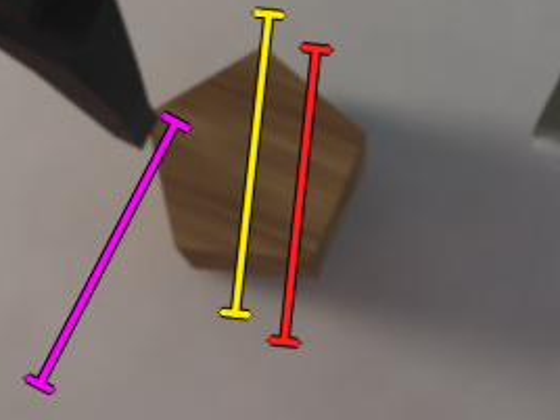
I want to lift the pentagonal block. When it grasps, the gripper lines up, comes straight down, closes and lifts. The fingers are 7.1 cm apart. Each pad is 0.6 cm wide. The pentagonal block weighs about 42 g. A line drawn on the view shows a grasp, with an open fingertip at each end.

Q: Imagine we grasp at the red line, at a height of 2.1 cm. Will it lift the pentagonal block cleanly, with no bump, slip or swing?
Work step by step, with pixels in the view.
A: Open fingertips: [284, 341] and [316, 48]
Way in: clear.
The fingers overlap it by 2.2 cm from their tips.
Width at the pads: 4.1 cm
Once gripped, the pads press on it about 20° from head-on.
Weight: about 42 g
Center of mass: [258, 175], 1.0 cm horizontally from the middle of where it's gripped
The pads can hold that.
Answer: Yes
